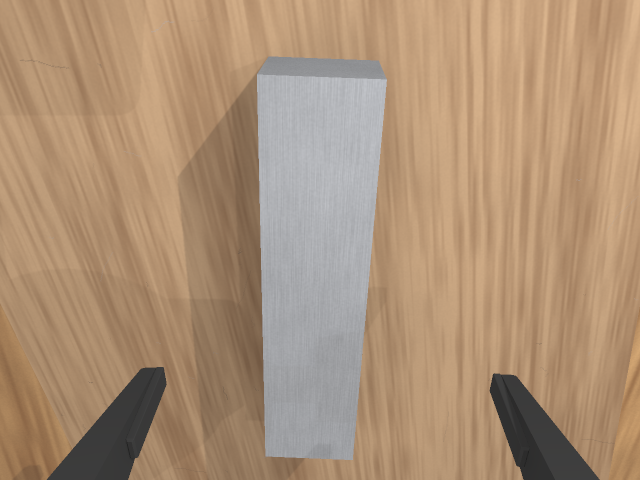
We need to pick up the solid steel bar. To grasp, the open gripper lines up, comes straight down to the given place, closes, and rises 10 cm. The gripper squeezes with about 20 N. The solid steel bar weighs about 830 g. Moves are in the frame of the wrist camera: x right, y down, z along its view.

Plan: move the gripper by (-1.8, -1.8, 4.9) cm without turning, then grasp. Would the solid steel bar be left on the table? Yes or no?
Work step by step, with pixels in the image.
Open fingertips: (153, 280) and (384, 284)
Their height above the table: 1.1 cm
Way in: clear.
The fingers overlap it by 1.5 cm from their tips.
Width at the pads: 3.0 cm
Once gripped, the pads press on it head-on.
Weight: about 830 g
Center of mass: (315, 281), 0.2 cm horizontally from the middle of where it's gripped
The pads can hold that.
Answer: No
